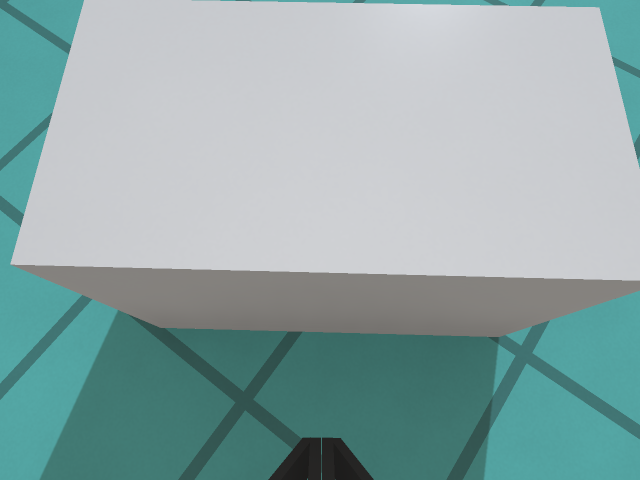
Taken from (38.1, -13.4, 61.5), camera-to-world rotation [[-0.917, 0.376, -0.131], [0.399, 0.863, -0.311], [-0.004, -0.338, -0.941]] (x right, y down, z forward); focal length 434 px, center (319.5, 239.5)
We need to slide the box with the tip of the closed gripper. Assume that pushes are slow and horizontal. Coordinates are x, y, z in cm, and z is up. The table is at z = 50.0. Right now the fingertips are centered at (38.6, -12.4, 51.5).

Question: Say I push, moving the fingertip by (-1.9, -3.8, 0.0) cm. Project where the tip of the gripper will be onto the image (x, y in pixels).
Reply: (330, 256)

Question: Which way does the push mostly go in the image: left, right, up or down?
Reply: up

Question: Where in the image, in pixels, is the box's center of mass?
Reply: (333, 201)

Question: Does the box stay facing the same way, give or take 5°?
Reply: Yes.

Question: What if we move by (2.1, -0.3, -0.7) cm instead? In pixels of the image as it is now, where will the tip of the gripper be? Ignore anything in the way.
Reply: (228, 477)

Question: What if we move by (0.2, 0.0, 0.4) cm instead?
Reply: (310, 460)
